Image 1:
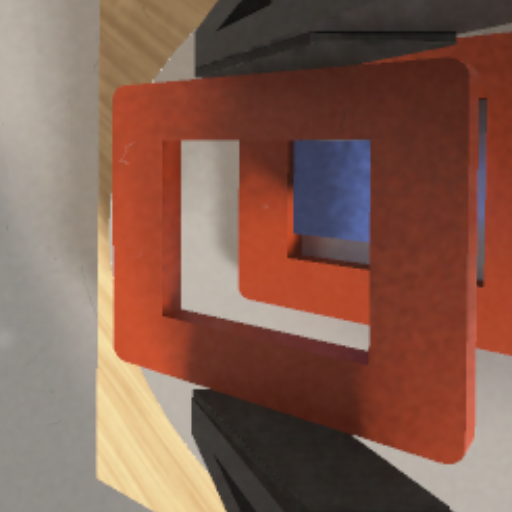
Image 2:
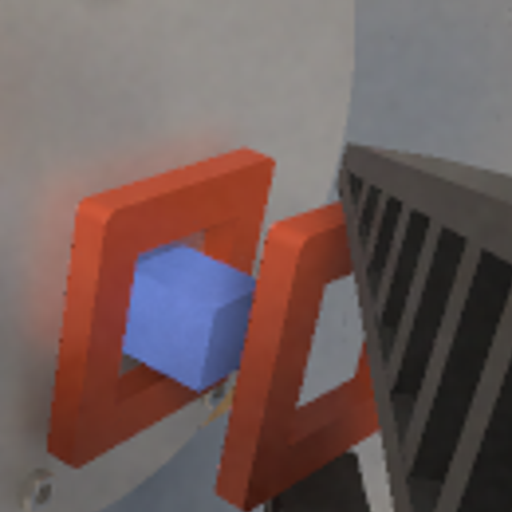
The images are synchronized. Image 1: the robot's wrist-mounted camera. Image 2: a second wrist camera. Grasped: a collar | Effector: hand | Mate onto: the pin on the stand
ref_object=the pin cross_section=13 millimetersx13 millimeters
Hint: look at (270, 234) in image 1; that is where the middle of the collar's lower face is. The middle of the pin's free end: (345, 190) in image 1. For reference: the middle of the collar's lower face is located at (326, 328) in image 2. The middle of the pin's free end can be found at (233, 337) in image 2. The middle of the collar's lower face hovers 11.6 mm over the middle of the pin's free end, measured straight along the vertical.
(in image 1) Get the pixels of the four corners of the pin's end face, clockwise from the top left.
(294, 140), (405, 140), (404, 246), (293, 233)

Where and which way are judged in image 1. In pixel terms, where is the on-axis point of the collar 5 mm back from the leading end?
(252, 239)

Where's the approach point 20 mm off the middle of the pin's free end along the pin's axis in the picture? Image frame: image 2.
(355, 398)

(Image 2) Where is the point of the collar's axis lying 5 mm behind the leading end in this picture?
(356, 343)

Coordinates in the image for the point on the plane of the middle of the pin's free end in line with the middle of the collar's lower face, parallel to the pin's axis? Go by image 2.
(256, 295)

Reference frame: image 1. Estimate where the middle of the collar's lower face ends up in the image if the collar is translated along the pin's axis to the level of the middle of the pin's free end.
(311, 227)

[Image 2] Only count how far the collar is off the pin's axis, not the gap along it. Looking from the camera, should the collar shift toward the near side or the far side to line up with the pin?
Near side

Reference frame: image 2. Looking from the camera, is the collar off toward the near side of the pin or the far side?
Far side

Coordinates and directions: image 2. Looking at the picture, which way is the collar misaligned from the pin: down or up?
Up

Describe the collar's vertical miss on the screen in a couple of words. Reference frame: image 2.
Too far up

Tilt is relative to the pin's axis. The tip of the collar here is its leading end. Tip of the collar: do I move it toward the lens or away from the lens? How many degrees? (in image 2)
Toward the lens, 4°

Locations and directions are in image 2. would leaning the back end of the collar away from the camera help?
yes

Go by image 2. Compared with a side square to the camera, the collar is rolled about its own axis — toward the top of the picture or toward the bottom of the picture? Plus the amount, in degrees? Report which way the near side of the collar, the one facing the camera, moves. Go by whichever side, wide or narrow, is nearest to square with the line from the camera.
down, 29°

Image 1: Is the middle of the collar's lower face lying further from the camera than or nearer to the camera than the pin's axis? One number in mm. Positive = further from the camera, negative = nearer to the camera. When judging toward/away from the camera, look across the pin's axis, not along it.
5.3

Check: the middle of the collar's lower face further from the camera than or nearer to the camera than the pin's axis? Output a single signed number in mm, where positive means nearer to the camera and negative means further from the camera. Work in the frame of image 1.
-5.3
